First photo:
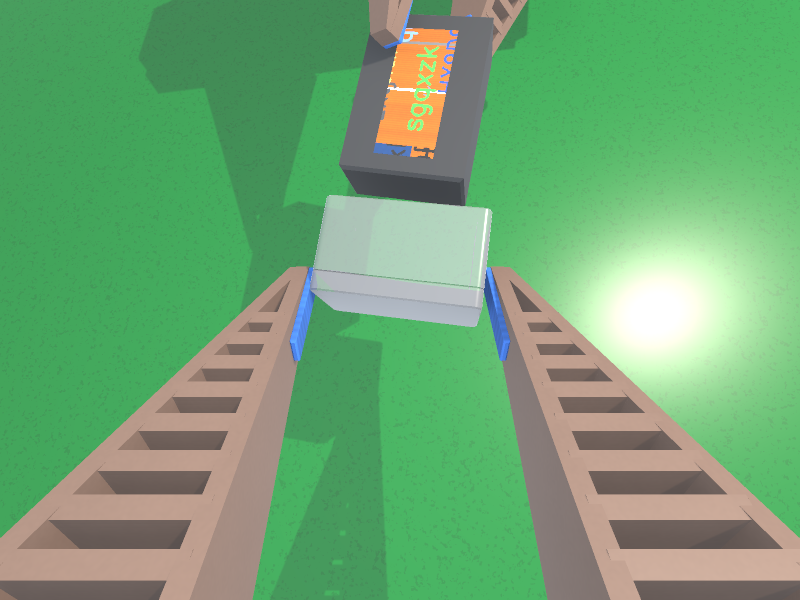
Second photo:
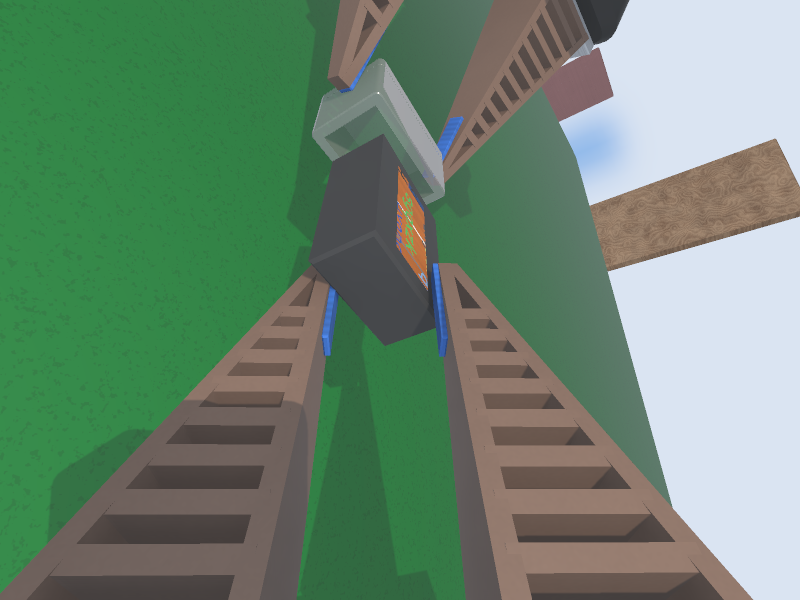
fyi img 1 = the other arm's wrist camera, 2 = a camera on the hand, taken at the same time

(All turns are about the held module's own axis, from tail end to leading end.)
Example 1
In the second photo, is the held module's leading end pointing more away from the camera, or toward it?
Away

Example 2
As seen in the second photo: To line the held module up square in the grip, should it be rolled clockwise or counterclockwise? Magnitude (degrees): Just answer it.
Clockwise, 31°

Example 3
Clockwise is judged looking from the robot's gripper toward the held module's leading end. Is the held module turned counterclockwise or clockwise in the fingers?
Counterclockwise

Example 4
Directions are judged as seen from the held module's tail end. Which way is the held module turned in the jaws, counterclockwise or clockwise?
Counterclockwise
